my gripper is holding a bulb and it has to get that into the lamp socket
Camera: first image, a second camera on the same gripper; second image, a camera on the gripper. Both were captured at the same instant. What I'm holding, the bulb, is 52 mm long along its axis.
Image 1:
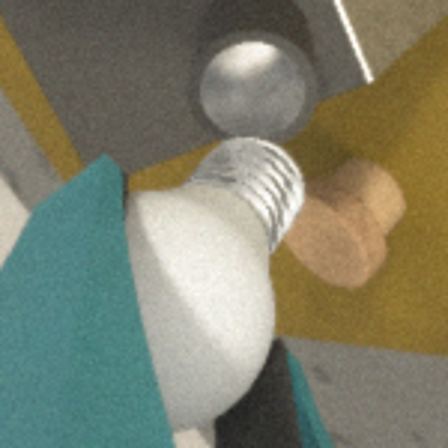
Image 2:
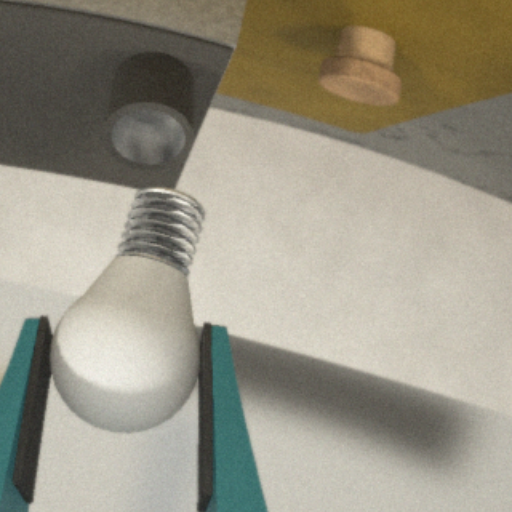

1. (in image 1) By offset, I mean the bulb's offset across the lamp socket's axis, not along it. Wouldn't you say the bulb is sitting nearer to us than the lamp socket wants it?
No

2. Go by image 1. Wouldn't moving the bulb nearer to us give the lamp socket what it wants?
Yes

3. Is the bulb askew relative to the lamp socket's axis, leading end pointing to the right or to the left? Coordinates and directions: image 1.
Right

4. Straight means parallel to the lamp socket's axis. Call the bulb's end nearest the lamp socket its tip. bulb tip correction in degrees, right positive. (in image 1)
-21
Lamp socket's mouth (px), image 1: (252, 91)
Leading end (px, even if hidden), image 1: (256, 182)
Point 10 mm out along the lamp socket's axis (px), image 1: (251, 117)
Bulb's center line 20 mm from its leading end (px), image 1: (204, 247)
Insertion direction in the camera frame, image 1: [0.03, -0.52, 0.86]
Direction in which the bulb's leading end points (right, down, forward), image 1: [0.38, -0.49, 0.78]
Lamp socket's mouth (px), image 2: (148, 138)
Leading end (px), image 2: (170, 204)
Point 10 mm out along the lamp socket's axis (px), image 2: (145, 165)
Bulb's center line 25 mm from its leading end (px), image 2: (140, 306)
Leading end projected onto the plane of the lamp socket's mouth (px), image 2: (173, 150)
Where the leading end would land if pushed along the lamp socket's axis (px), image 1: (257, 129)

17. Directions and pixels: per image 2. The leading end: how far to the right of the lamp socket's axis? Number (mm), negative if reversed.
6

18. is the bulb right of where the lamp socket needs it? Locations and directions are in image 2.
yes
